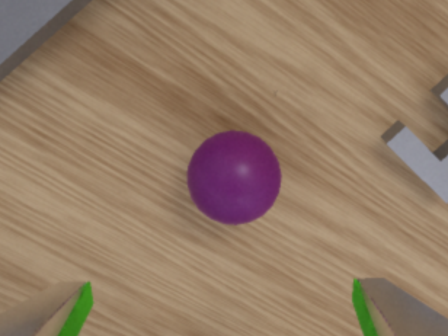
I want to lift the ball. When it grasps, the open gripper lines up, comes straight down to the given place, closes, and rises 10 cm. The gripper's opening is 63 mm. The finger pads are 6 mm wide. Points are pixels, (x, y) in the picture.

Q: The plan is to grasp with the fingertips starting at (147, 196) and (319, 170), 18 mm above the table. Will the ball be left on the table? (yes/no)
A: no
